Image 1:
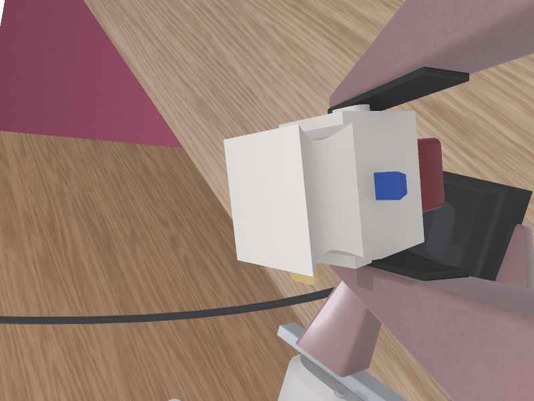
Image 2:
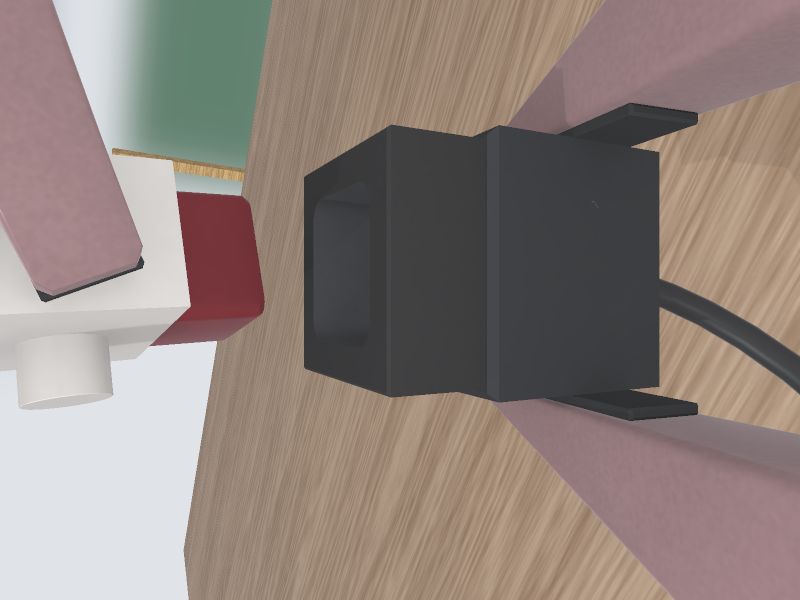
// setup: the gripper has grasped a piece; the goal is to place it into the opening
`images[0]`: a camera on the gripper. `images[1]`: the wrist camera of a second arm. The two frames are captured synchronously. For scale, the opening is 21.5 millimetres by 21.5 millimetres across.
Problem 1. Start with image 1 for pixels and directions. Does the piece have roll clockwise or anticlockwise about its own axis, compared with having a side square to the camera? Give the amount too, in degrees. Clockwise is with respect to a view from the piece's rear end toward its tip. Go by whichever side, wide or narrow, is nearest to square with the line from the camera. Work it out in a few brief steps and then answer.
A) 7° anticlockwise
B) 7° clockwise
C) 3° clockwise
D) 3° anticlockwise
Across its tip, its midline runs from (409, 142) to (414, 205)
Square to the camera, that would run from (406, 142) to (417, 205)
So it's rolled about 7° clockwise
=> B
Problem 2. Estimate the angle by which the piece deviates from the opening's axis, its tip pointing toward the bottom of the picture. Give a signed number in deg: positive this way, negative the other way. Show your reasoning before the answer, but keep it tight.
Tip at (411, 174)
50 mm back along its center line: (279, 198)
If it were straight, that would be at (291, 162)
The difference has a component of 34.4 px toward the bottom of the picture
At about 4.99 px/mm, that's 34.4 / 4.99 = 6.9 mm
Its rear end leans asin(6.9 / 50) = 8° that way, so its tip points toward the top of the picture
=> -8
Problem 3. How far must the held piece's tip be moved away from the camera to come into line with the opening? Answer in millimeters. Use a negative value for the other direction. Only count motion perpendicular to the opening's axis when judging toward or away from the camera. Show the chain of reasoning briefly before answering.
Image 1: tip at (411, 174), opening at (413, 228)
Image 2: tip at (236, 271), opening at (338, 267)
Let g be the gap along the axis, d the offset away from image 1's camera, and s the offset downward in image 1
s ≈ -16.3 mm
In image 1 it looks -1.7 mm out along the axis: 0.45 g + 0.89 d + 0.13 s = -1.7
In image 2 it looks 16.0 mm out along the axis: 0.93 g - 0.13 d - 0.34 s = 16.0
Solving: g = 10.6 mm, d = -4.9 mm
=> 4.9
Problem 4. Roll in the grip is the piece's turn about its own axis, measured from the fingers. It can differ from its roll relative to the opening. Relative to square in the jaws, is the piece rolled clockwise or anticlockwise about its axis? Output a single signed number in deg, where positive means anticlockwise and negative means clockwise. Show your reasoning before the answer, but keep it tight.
Across its tip, its midline runs from (409, 142) to (414, 205)
Square in the fingers, that would run from (409, 142) to (414, 205)
So it's rolled about 0°
=> 0
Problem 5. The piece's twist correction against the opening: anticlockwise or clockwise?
The twist correction is clockwise.
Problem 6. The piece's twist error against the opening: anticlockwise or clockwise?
The twist error is anticlockwise.
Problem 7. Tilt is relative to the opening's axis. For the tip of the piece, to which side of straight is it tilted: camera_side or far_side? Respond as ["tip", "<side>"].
["tip", "camera_side"]
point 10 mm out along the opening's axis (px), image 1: (397, 230)
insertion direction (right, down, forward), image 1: [0.73, 0.00, 0.69]
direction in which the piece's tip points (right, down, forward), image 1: [0.77, -0.14, 0.62]
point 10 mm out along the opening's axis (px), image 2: (267, 265)
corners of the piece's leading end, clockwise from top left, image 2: (248, 195), (266, 311), (225, 339), (211, 238)
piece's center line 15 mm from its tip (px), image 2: (134, 272)
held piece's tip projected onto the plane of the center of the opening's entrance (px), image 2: (301, 272)
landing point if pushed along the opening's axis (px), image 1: (428, 175)
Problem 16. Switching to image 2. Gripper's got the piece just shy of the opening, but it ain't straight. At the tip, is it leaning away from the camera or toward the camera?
Away
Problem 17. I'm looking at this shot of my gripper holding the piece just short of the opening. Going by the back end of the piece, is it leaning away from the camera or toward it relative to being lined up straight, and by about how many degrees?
Toward the camera, 9°
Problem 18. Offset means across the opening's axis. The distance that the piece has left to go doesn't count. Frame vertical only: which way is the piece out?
Toward the bottom
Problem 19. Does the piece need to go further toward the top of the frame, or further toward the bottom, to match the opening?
Further toward the top
